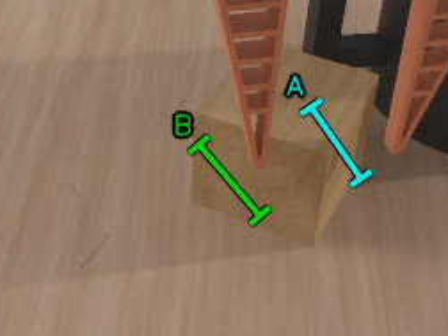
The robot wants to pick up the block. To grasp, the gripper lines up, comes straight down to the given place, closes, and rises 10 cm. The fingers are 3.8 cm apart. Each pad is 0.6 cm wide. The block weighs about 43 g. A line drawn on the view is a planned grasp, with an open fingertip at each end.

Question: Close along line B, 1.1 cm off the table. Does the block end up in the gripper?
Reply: No.
